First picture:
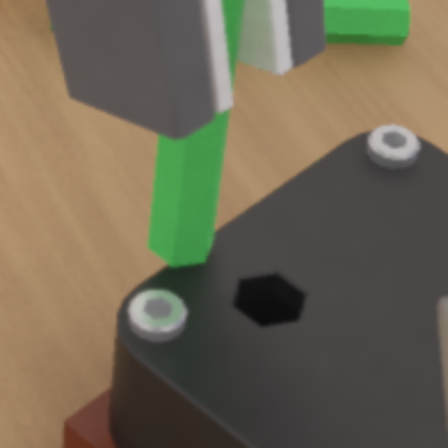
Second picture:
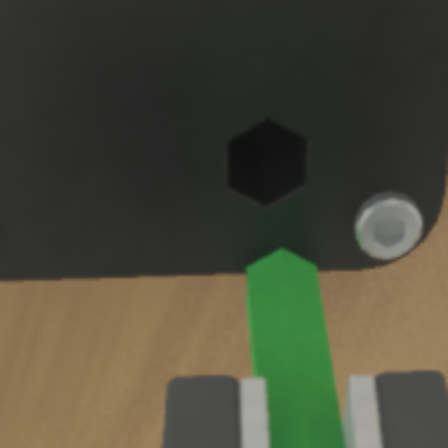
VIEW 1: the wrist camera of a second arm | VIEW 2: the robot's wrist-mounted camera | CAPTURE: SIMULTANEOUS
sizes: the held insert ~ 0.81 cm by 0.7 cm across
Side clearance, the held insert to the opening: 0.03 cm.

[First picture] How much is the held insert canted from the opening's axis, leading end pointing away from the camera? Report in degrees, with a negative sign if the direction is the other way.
0
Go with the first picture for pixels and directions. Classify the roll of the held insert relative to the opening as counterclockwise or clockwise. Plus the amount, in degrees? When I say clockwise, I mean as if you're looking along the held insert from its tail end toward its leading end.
Clockwise, 1°
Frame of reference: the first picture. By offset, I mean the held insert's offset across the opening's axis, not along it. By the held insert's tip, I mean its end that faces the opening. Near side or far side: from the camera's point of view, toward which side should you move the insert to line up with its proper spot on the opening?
Near side
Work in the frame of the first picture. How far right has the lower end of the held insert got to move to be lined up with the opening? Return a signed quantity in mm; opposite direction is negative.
11.1
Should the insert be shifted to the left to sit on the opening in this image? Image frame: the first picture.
No
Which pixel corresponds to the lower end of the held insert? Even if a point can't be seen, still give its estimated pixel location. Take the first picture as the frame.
[180, 245]
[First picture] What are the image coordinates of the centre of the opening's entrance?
[269, 298]
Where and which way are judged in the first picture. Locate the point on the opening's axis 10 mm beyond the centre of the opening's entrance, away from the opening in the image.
[279, 236]
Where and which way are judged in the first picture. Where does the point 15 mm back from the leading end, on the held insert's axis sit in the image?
[190, 151]
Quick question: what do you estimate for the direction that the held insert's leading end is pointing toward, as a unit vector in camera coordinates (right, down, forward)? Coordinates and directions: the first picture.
[-0.08, 0.74, 0.67]
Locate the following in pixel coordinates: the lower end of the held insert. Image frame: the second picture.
[280, 282]
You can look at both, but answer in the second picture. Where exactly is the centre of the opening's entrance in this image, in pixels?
[267, 164]
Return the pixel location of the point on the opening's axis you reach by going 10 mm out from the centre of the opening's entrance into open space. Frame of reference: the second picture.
[273, 214]
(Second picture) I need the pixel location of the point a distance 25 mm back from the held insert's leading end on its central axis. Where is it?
[298, 425]
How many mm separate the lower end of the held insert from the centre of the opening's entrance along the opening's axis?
0.2 mm
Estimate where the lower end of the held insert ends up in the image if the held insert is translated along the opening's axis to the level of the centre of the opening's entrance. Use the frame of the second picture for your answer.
[280, 282]
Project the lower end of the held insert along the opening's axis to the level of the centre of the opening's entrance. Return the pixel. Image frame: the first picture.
[180, 246]
